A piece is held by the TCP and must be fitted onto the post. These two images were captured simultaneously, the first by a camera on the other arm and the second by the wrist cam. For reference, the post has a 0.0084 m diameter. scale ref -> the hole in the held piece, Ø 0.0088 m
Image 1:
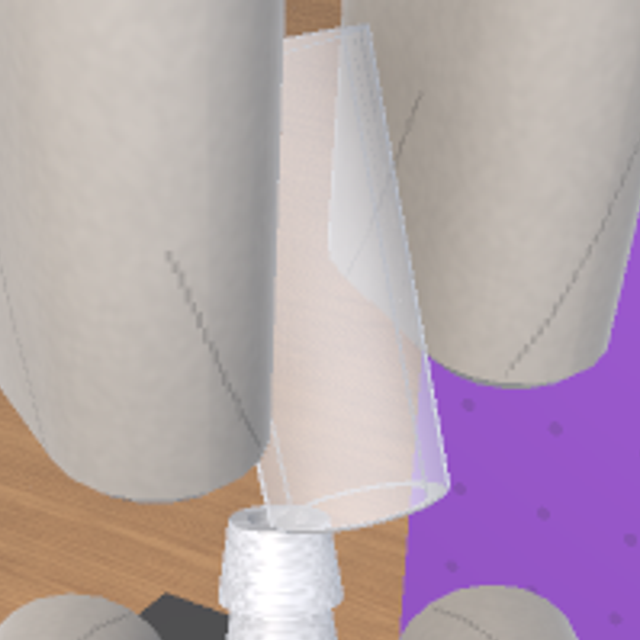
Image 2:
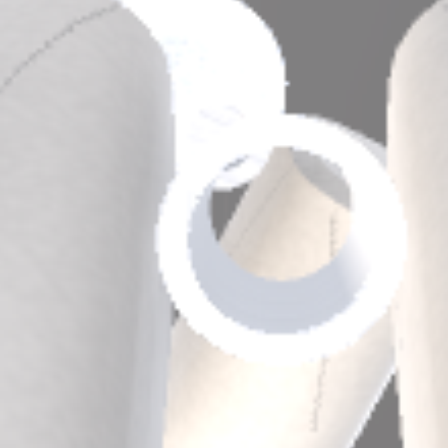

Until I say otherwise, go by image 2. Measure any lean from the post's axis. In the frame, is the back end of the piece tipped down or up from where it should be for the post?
up
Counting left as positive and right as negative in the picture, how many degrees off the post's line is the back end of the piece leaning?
9°
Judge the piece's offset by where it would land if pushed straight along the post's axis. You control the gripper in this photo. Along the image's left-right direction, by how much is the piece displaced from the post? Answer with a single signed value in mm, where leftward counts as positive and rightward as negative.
-3.6 mm
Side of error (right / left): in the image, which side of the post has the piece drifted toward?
Right
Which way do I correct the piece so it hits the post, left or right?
left
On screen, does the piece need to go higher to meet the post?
Yes
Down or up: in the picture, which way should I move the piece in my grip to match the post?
up
